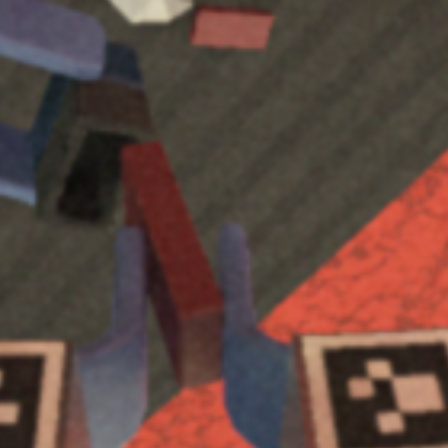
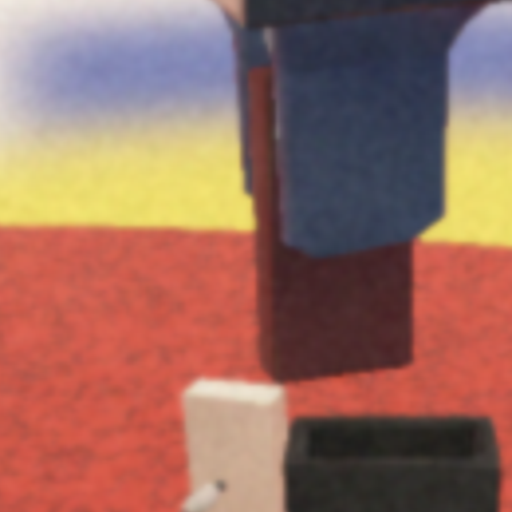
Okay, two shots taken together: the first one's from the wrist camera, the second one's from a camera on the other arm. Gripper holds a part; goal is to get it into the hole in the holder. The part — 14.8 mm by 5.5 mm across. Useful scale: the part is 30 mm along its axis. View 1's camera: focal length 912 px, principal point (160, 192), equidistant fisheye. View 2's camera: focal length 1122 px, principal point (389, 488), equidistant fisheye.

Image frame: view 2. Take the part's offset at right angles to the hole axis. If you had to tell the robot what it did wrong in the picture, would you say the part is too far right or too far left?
I'd say it's too far left.
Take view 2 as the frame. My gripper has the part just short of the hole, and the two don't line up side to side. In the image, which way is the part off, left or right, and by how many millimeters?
Left, 5 mm
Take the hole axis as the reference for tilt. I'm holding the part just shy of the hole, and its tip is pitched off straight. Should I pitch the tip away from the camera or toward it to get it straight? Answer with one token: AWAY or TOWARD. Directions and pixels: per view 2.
AWAY
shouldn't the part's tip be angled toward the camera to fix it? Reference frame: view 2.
no
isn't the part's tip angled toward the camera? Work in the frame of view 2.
yes
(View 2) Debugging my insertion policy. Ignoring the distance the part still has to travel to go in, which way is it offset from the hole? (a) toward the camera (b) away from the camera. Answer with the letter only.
b
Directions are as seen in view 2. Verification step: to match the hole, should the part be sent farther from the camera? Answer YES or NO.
NO
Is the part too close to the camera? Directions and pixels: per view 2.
No.
